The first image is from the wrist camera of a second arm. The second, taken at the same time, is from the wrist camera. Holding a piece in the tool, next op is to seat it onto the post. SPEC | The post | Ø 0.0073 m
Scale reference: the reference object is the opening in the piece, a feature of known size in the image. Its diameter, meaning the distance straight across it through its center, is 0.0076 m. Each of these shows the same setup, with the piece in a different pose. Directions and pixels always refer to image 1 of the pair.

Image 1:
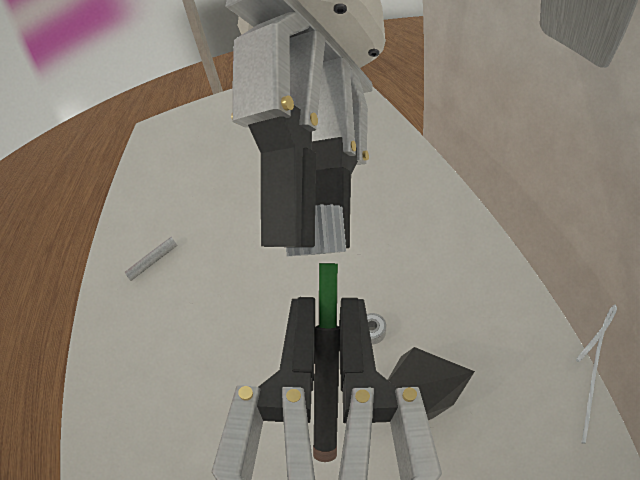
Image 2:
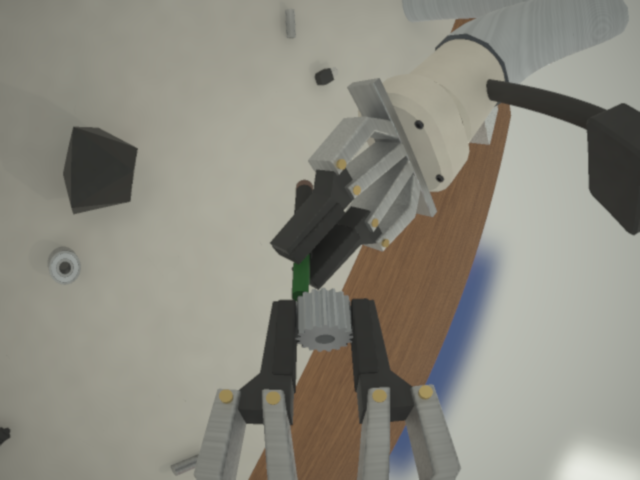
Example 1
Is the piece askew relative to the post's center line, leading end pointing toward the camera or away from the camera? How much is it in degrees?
toward, 2°
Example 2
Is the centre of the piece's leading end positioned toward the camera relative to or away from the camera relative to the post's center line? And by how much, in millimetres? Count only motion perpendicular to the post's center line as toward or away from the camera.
toward, 8.0 mm
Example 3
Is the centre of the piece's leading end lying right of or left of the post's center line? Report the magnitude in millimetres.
left, 4.6 mm

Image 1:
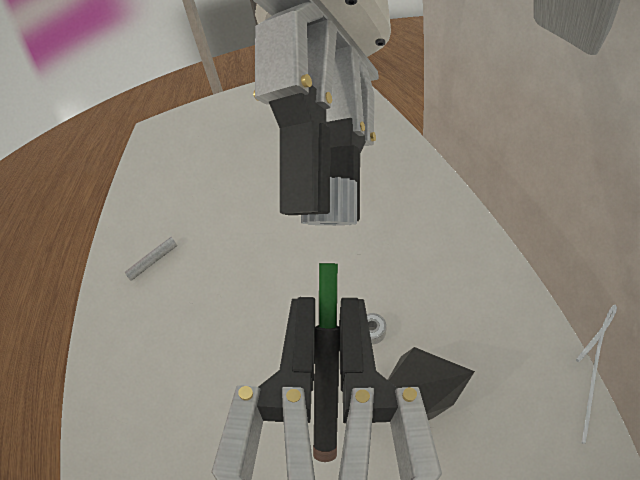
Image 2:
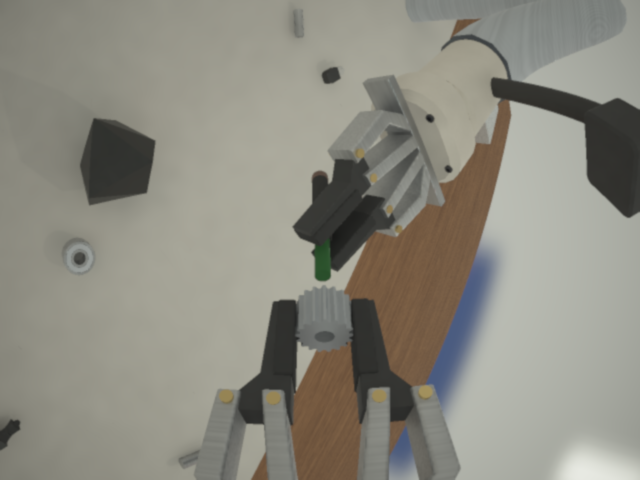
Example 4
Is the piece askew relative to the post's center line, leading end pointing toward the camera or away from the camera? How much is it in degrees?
0°
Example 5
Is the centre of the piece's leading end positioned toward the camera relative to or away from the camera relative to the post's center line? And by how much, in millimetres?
0.0 mm
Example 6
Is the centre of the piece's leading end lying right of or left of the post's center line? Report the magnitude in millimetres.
0.0 mm

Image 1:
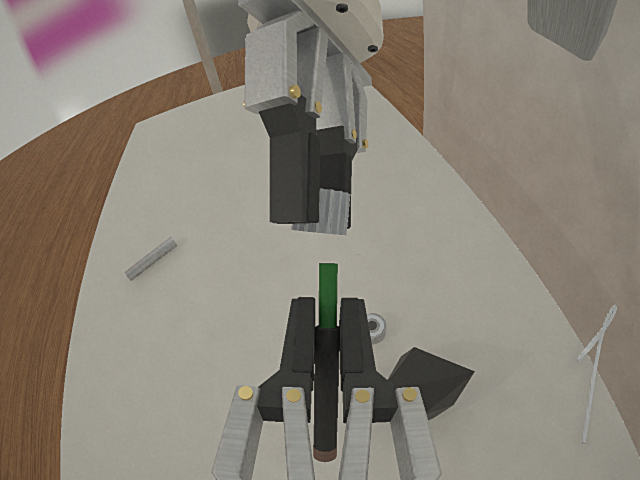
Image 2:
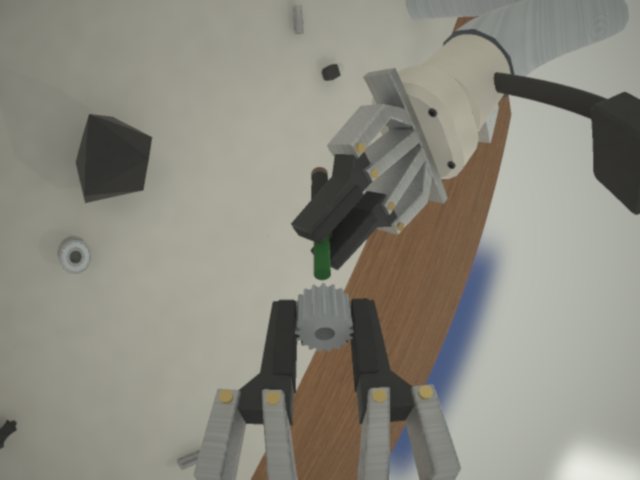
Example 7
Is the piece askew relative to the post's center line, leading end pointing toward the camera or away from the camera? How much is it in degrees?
away, 4°
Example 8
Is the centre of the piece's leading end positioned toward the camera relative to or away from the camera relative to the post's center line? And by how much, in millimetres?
away, 2.1 mm
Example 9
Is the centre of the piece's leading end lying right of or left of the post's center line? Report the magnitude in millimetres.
left, 3.9 mm

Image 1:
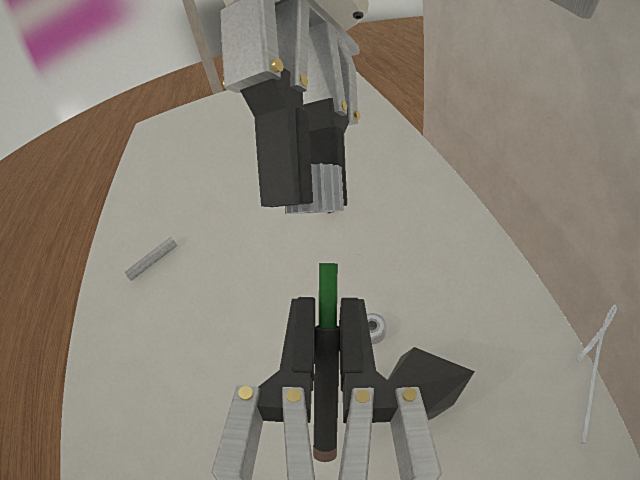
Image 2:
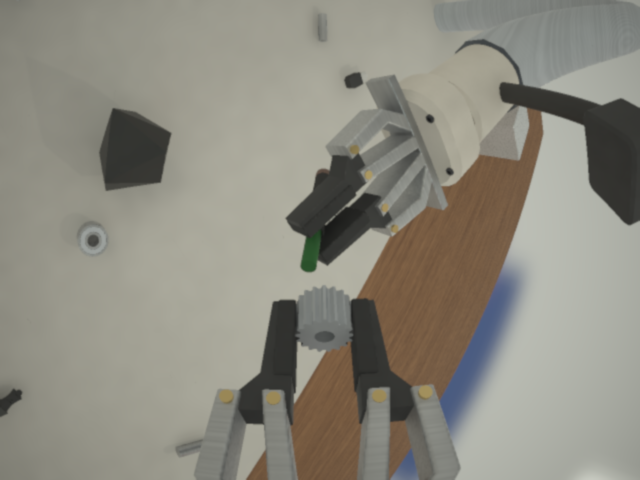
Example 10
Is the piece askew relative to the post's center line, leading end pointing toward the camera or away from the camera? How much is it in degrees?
away, 5°
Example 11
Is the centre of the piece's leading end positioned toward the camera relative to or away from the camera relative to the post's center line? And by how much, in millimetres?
toward, 6.4 mm
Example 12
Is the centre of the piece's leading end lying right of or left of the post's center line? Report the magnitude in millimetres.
left, 5.6 mm

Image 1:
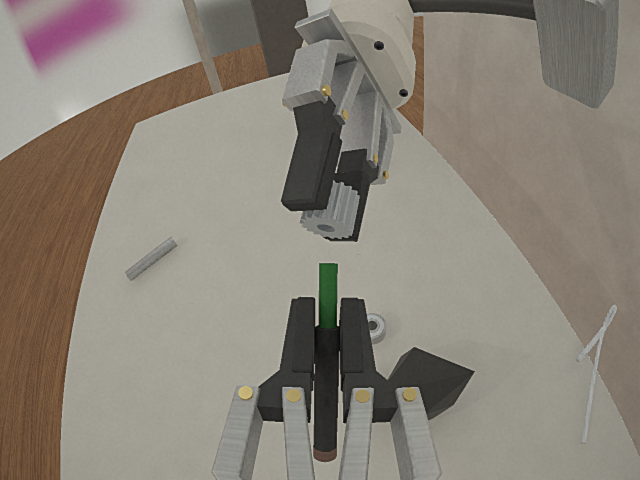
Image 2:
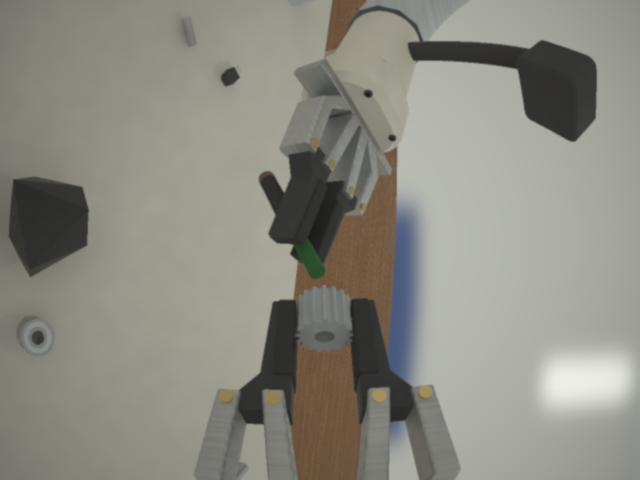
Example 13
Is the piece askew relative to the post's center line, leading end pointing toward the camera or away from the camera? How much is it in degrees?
toward, 18°
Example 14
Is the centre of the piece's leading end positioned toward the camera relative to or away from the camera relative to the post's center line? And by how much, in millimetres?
away, 4.2 mm
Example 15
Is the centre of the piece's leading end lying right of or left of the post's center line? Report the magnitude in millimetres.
left, 1.2 mm

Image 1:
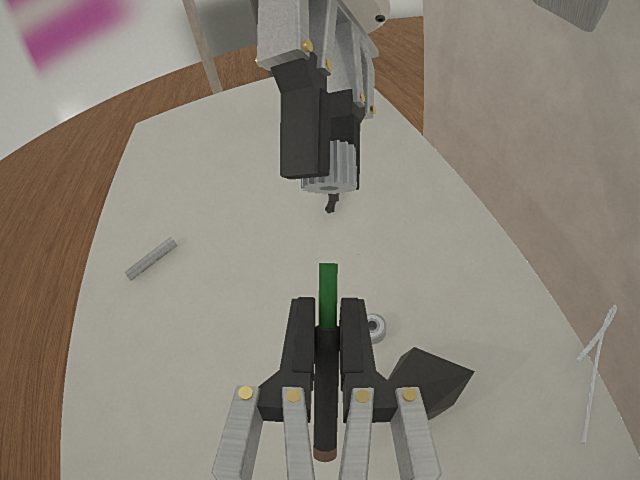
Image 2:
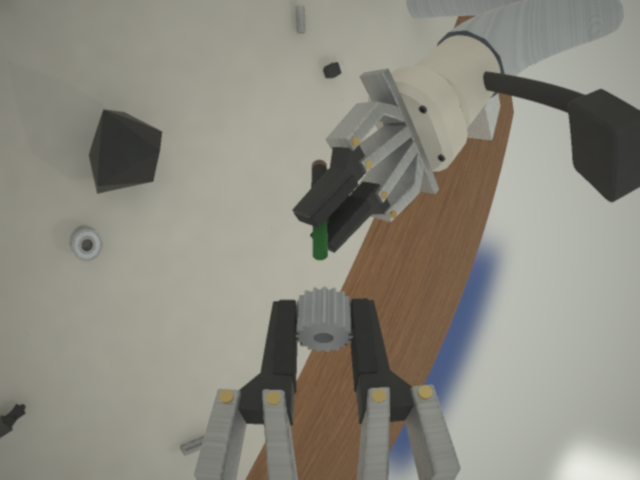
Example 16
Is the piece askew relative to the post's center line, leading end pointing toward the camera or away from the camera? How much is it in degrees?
toward, 2°
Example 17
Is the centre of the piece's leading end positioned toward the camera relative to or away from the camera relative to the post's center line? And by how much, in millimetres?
toward, 1.5 mm
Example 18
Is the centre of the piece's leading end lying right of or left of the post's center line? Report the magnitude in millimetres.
left, 0.2 mm
